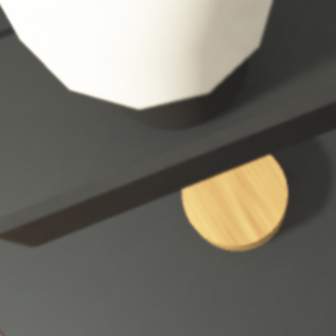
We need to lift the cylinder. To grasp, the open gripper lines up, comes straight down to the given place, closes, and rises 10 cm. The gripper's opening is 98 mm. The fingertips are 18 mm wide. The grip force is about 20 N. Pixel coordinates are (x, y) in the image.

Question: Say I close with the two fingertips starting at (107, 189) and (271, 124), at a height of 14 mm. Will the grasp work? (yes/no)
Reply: no
